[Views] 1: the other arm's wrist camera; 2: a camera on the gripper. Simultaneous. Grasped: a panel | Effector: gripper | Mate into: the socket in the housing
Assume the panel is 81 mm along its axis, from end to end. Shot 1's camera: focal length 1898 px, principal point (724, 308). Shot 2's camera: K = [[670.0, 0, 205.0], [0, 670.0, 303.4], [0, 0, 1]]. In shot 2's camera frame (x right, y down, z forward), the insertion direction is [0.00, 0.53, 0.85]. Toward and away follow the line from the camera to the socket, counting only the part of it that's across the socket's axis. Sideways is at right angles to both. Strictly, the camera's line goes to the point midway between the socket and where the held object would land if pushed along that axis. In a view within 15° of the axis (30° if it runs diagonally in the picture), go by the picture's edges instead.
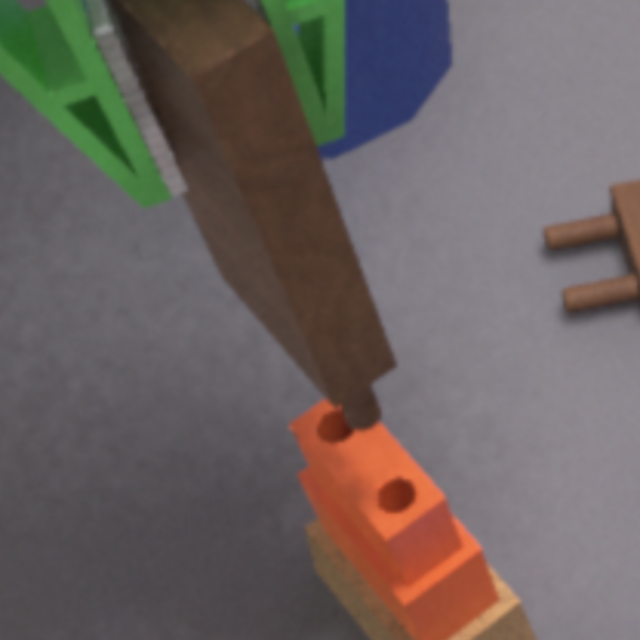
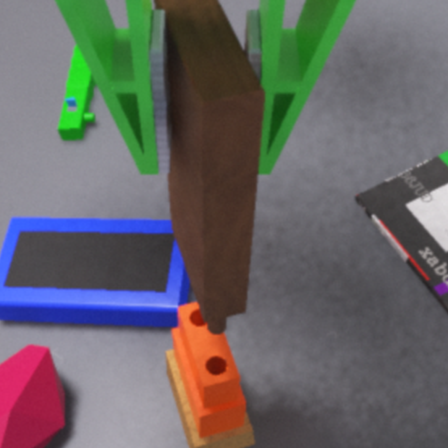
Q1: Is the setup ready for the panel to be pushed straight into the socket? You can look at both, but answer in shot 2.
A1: Yes. It's lined up and straight, so slide it straight in.
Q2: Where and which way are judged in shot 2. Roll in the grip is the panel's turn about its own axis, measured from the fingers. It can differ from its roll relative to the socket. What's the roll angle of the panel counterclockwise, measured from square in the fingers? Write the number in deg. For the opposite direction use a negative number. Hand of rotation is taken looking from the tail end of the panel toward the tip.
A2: 17
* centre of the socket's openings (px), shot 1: (365, 460)
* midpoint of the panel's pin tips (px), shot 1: (333, 381)
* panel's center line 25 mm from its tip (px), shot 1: (290, 280)
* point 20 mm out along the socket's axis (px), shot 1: (335, 389)
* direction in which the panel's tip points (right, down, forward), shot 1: [0.06, 0.58, 0.82]
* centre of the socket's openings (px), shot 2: (207, 340)
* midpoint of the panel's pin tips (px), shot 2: (207, 301)
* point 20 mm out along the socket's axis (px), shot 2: (207, 305)
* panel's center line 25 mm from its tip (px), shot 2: (207, 245)
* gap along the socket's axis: 2.19 cm
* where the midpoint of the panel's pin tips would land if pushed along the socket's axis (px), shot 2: (207, 341)
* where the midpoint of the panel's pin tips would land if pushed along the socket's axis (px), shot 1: (366, 459)
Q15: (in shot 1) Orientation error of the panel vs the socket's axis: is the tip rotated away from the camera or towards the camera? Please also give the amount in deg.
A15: 0°
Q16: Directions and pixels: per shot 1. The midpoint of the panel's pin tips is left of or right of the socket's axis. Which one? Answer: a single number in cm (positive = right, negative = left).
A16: 0.02
